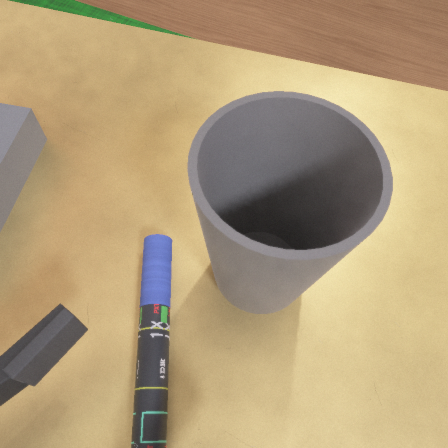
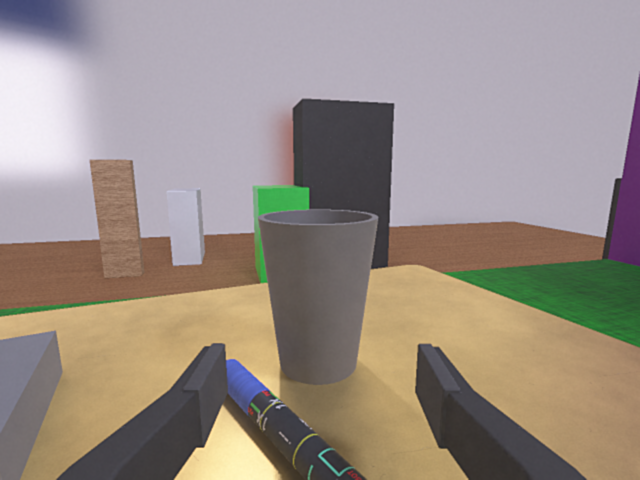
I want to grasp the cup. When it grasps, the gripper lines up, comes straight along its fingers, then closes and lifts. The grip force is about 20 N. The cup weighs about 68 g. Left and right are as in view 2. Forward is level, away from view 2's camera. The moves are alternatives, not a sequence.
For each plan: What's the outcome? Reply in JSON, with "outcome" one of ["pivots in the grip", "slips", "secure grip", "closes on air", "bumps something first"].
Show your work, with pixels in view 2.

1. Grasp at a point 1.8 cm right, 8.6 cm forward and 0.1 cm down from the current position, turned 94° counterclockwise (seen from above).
Open fingertips: [340, 278] and [359, 322]
Their height above the table: 4.7 cm
Way in: clear.
The fingers overlap it by 1.3 cm from their tips.
They meet a corner or a slope.
That's too steep for friction to hold.
Answer: {"outcome": "slips"}

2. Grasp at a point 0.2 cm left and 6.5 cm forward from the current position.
Open fingertips: [252, 307] and [383, 308]
Their height above the table: 4.8 cm
Way in: clear.
The fingers overlap it by 1.2 cm from their tips.
They meet a corner or a slope.
That's too steep for friction to hold.
Answer: {"outcome": "slips"}

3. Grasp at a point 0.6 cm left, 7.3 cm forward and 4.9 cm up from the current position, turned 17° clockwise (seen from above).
Open fingertips: [251, 222] and [377, 228]
Their height above the table: 9.7 cm
Way in: clear.
The fingers overlap it by 2.4 cm from their tips.
Width at the pads: 6.8 cm
Once gripped, the pads press on it about 20° from head-on.
Weight: about 68 g
Center of mass: [318, 294]
The pads can hold that.
Answer: {"outcome": "secure grip"}

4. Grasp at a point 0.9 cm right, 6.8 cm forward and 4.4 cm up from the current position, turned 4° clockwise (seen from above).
Open fingertips: [269, 234] and [403, 236]
Their height above the table: 9.2 cm
Way in: a finger hits the cup at [265, 220].
Answer: {"outcome": "bumps something first"}

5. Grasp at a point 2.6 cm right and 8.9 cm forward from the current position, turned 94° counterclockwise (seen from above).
Open fingertips: [350, 275] and [373, 318]
Their height above the table: 4.8 cm
Way in: clear.
The fingers overlap it by 0.5 cm from their tips.
They meet a corner or a slope.
That's too steep for friction to hold.
Answer: {"outcome": "slips"}
